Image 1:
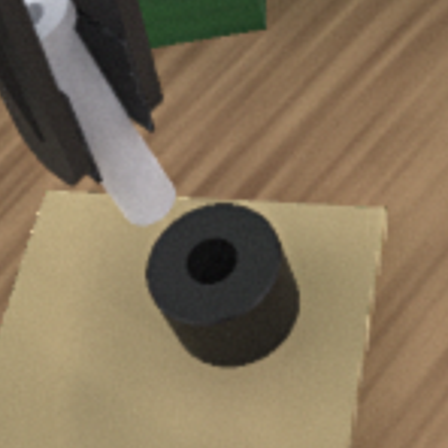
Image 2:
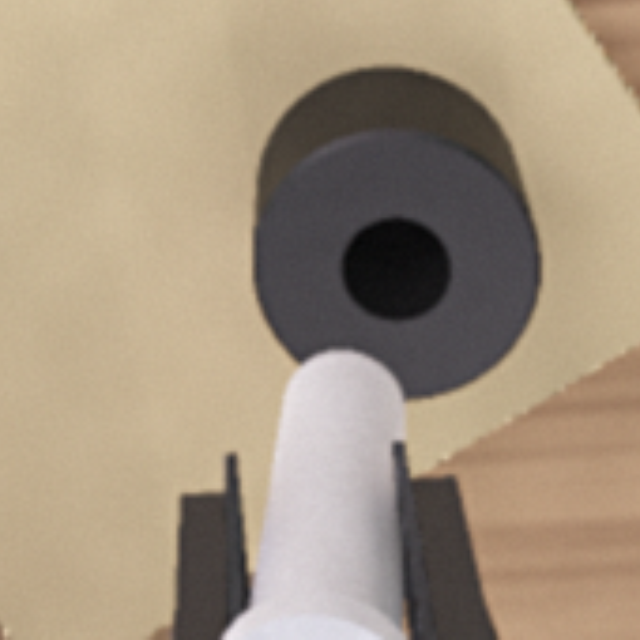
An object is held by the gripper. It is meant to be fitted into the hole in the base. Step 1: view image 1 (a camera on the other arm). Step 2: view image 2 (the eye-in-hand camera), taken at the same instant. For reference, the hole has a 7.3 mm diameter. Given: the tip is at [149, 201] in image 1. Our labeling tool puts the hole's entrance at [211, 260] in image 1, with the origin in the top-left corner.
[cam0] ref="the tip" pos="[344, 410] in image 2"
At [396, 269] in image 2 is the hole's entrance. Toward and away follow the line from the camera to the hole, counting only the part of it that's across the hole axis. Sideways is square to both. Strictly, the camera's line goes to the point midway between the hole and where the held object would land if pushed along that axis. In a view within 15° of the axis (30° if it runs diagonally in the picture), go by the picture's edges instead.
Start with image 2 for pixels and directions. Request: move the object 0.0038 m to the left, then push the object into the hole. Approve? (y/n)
No. That move goes the wrong way. Swing the object's tail end 3° to the right and 6° away from the viewer, pivoting on its tip. Move the object 0.0038 m to the right. Then guide it straight in.
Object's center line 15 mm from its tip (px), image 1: [96, 123]
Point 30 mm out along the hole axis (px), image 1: [144, 122]
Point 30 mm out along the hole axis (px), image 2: [423, 522]
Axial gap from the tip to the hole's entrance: 0.0187 m
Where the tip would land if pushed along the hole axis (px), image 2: [338, 269]
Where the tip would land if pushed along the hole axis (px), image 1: [192, 280]

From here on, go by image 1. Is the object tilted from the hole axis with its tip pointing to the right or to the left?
Right

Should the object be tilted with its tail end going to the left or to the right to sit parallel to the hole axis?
Right
